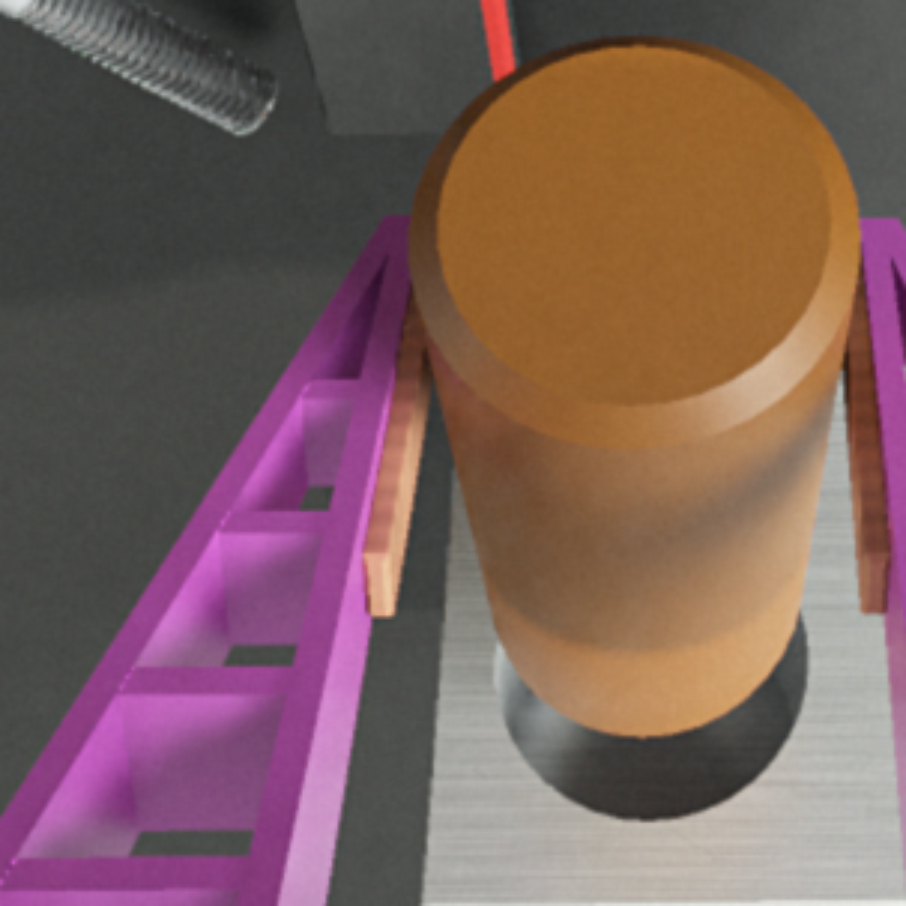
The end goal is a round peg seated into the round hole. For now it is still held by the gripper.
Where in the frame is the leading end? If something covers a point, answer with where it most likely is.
(646, 580)
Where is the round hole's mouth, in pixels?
(652, 658)
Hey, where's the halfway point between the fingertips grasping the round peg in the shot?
(643, 244)
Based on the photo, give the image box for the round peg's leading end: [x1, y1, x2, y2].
[512, 451, 778, 717]
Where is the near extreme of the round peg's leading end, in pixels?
(649, 717)
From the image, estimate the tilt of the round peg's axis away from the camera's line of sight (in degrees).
16.2°
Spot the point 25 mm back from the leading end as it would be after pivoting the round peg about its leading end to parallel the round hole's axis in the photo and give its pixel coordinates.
(643, 474)
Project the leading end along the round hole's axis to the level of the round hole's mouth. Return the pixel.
(647, 626)
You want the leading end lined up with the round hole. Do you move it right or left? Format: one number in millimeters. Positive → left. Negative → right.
-0.4
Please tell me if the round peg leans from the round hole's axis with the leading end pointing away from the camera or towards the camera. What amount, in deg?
Away, 3.6°
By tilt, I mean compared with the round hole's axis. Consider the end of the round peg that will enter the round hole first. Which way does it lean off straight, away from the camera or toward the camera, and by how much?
Away from the camera, 3.6°
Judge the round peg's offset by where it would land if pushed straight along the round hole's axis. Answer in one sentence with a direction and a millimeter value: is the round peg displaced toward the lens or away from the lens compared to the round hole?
It is displaced 3.2 mm away from the lens.
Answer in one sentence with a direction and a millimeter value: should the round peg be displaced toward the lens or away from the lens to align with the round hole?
It should be displaced 3.2 mm toward the lens.
